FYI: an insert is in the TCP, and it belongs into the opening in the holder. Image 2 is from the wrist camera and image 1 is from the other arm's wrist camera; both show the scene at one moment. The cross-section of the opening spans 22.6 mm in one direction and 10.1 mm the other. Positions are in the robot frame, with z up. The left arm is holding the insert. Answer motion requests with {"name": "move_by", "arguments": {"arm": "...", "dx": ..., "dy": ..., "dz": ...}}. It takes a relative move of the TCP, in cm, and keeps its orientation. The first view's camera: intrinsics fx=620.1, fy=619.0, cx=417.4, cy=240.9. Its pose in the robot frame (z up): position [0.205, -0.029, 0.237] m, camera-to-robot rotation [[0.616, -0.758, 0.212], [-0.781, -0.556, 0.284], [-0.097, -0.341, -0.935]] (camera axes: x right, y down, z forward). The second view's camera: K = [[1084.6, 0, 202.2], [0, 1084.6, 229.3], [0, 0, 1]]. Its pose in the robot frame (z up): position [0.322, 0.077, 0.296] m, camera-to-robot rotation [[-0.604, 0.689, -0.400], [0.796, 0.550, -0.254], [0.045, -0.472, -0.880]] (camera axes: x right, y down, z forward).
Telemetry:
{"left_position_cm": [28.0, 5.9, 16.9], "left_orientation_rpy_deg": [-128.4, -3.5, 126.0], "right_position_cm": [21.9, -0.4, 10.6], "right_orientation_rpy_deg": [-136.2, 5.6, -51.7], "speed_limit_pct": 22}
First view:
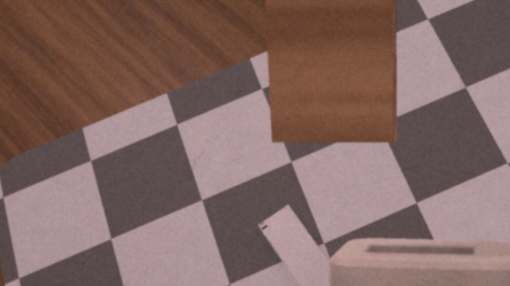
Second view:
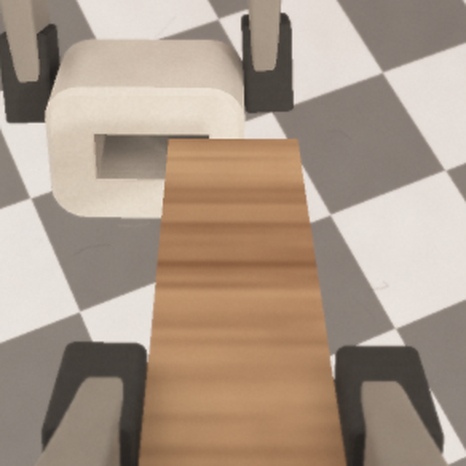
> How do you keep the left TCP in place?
{"name": "move_by", "arguments": {"arm": "left", "dx": 0.0, "dy": 0.0, "dz": 0.0}}

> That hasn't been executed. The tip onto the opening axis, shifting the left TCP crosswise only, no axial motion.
{"name": "move_by", "arguments": {"arm": "left", "dx": 1.3, "dy": -0.9, "dz": -1.1}}
